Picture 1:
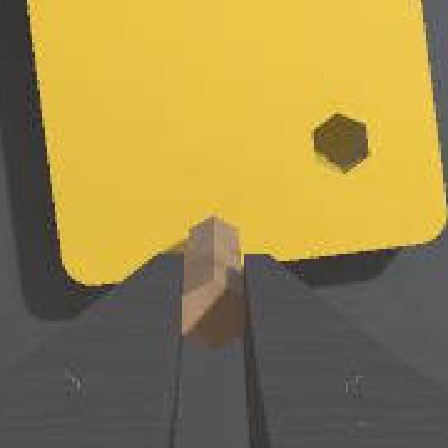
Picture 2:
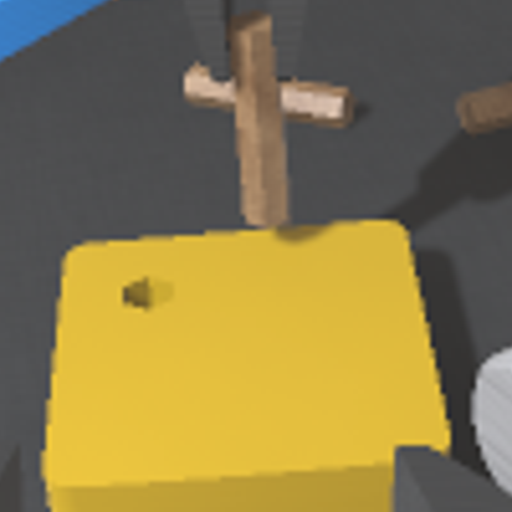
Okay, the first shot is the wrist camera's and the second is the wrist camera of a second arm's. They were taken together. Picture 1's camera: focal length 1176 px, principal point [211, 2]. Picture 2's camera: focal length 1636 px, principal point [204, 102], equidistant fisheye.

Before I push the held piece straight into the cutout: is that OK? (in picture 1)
Not yet. Twist the held piece 8 deg anticlockwise, as seen from its tail end. Shift the held piece 2.41 cm to the right and 1.73 cm toward the top of the picture. Then push it straight in.
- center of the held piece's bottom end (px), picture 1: [213, 243]
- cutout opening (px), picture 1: [340, 143]
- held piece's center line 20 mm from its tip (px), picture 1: [213, 271]
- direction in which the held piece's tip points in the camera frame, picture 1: [0.00, -0.03, 1.00]
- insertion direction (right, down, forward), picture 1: [0.00, -0.03, 1.00]
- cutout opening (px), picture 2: [148, 293]
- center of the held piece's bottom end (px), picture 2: [267, 215]
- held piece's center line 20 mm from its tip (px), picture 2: [261, 133]
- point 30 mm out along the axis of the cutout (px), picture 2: [132, 169]
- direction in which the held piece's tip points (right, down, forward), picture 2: [0.09, 0.88, 0.47]
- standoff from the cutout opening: 0.79 cm
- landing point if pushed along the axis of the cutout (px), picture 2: [270, 246]
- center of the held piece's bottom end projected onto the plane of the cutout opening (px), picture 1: [214, 233]
